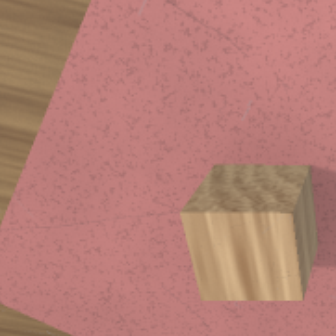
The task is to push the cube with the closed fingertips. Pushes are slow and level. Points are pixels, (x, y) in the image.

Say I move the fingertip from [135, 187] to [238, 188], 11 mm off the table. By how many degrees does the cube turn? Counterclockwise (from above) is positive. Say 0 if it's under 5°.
-25
